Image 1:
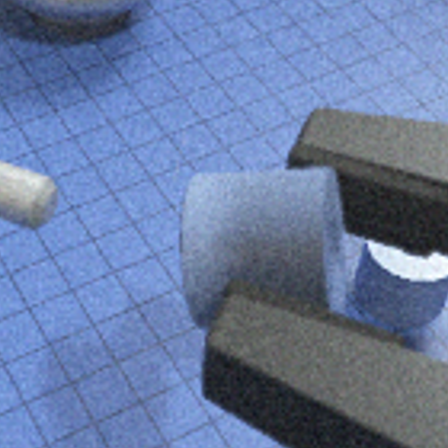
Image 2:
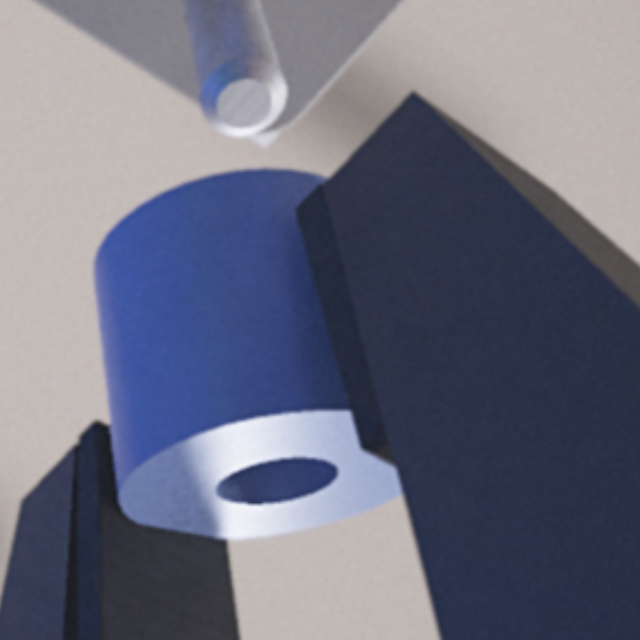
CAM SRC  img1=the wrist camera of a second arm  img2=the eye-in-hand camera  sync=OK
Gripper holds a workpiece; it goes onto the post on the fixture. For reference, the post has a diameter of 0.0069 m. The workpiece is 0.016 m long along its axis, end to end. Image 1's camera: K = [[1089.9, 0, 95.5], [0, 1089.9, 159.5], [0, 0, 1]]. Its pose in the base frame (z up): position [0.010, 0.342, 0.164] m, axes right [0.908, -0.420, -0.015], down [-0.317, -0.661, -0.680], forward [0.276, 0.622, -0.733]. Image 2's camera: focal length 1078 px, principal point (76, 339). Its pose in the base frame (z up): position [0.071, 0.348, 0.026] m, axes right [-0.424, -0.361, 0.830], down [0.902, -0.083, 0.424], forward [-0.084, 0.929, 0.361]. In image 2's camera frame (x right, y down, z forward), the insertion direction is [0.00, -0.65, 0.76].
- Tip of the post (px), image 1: (50, 207)
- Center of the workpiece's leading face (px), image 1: (199, 251)
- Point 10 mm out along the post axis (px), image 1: (124, 232)
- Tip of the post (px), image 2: (244, 104)
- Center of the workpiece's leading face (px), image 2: (232, 255)
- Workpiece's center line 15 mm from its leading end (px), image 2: (272, 460)
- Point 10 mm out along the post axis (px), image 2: (260, 171)
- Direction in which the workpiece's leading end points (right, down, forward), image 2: [-0.09, -0.86, 0.50]
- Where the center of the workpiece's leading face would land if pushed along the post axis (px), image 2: (206, 115)
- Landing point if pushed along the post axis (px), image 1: (60, 203)
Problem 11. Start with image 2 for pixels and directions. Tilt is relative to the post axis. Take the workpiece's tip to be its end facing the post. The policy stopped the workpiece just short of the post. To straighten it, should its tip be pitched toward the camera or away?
Its tip should be pitched away from the camera.
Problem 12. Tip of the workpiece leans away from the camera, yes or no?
No
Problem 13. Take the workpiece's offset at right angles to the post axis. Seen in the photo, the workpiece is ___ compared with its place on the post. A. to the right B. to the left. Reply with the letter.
B
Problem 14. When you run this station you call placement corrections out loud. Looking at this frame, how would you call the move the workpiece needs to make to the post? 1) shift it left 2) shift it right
2
